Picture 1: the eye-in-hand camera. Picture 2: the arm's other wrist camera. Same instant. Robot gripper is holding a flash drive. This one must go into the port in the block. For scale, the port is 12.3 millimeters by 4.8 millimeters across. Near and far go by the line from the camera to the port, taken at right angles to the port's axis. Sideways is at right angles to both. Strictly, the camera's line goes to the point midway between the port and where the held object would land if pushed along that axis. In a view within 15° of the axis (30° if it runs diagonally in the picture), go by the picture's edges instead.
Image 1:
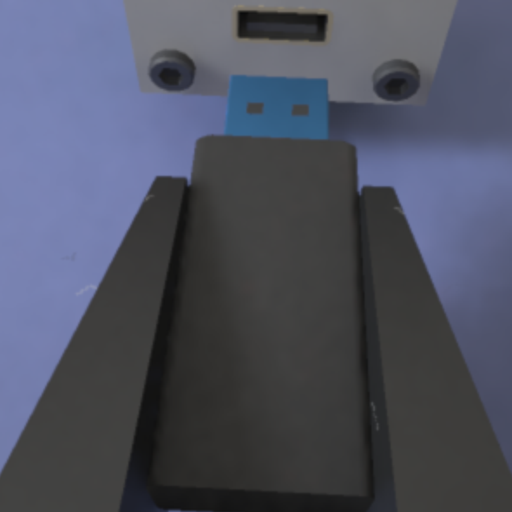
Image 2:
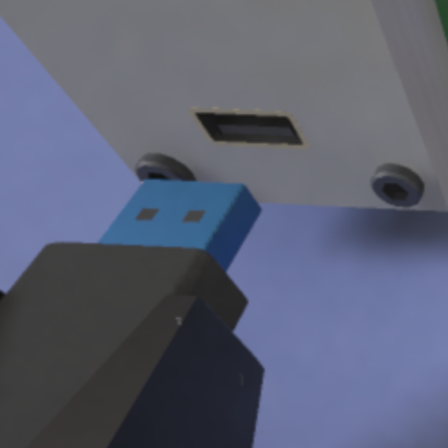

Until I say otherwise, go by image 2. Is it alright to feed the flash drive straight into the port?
Yes. It's lined up and straight, so guide it straight in.
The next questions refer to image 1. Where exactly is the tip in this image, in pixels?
(278, 88)
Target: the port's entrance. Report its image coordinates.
(281, 26)
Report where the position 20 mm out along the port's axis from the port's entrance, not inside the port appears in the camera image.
(276, 136)
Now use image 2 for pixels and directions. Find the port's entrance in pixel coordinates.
(250, 128)
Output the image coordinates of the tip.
(205, 194)
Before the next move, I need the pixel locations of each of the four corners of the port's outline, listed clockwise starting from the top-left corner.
(193, 111), (288, 115), (304, 145), (213, 141)
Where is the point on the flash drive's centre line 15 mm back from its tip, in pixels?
(139, 293)
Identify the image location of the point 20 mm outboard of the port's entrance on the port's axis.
(173, 243)
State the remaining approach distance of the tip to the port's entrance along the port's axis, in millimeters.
12 mm
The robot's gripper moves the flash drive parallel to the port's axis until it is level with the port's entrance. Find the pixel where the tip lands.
(249, 128)
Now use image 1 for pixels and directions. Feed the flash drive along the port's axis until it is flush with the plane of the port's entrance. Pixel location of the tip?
(281, 25)
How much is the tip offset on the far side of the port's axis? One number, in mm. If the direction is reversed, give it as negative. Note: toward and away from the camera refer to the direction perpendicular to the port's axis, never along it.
0
